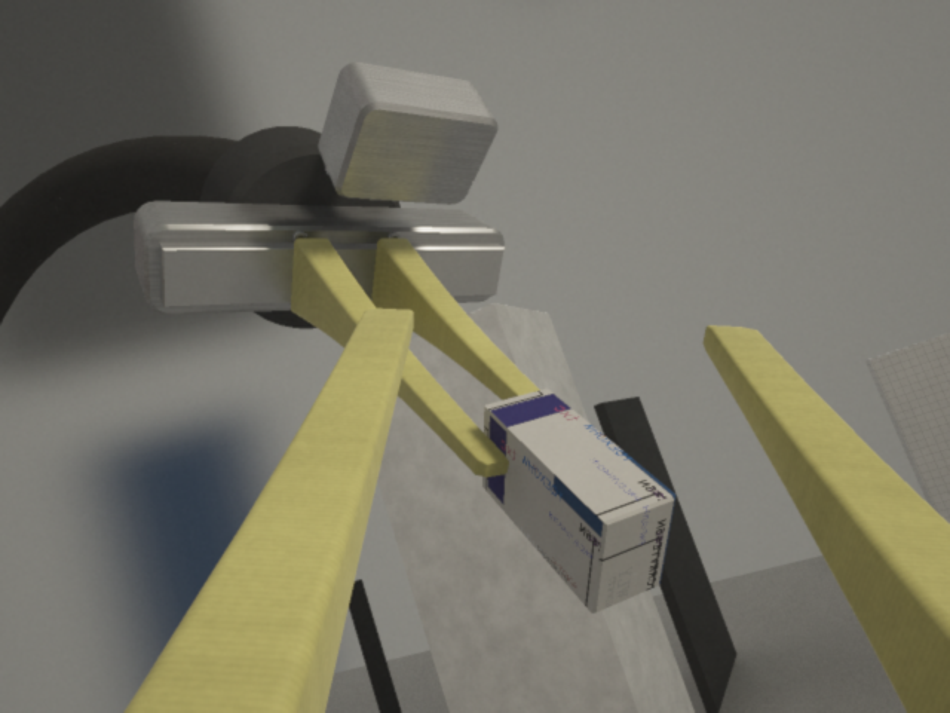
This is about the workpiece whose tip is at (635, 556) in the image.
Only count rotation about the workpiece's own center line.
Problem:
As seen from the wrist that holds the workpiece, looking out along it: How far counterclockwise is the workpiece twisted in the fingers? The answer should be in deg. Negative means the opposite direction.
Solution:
-9
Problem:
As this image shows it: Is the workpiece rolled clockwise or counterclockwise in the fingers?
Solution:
counterclockwise
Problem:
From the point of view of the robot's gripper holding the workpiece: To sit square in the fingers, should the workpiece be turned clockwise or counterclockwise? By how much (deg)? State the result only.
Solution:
counterclockwise, 9°
